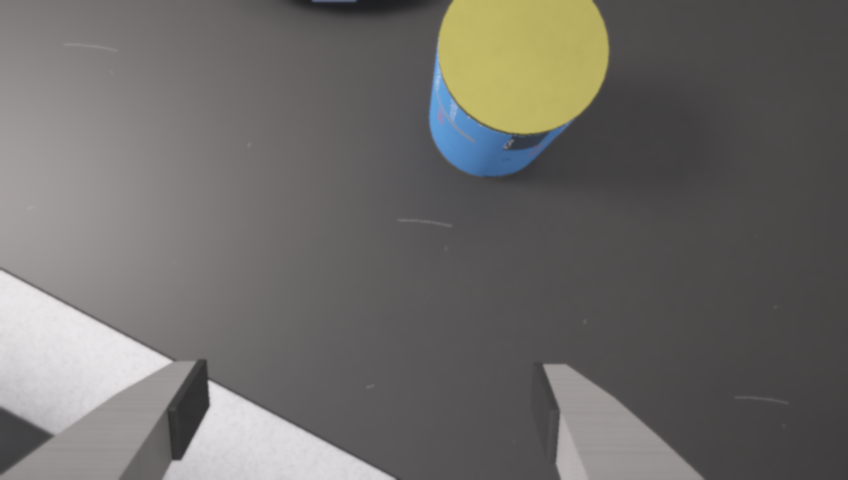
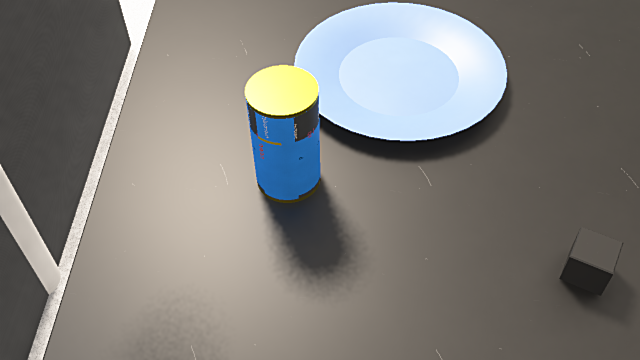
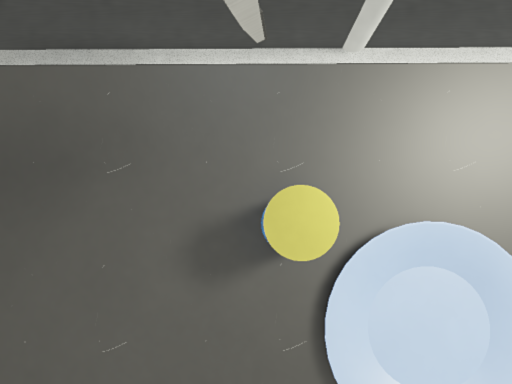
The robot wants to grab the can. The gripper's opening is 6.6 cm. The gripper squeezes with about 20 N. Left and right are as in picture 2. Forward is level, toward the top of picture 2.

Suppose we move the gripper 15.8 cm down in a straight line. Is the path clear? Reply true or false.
true
